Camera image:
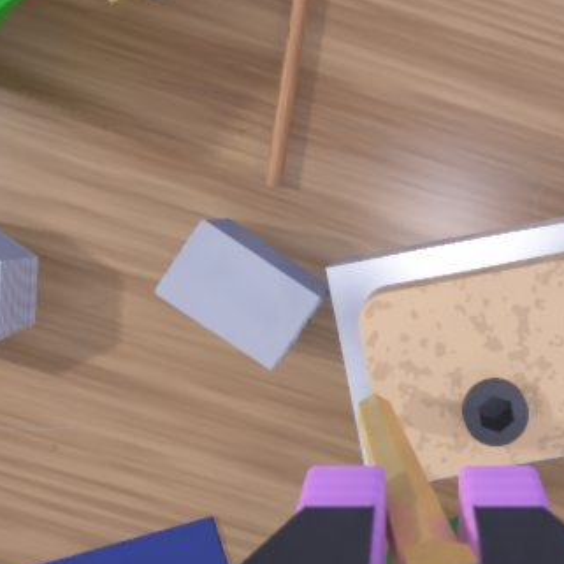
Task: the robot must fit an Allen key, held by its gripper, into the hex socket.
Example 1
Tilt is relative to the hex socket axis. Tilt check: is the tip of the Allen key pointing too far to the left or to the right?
left
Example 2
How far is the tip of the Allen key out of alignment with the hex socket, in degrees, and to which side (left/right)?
8.1 degrees, left
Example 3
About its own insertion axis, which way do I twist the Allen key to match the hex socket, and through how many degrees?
Counterclockwise, through 10.9 degrees.
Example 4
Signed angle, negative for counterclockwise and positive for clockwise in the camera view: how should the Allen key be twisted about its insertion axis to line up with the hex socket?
-10.9°
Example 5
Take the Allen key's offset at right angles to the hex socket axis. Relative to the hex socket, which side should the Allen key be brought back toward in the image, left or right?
Right
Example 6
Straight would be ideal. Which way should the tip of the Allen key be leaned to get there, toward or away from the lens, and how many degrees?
Toward the lens, 3.6°
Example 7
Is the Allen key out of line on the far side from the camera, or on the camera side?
On the camera side, 4.6 mm.
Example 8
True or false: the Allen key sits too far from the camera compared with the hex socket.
False
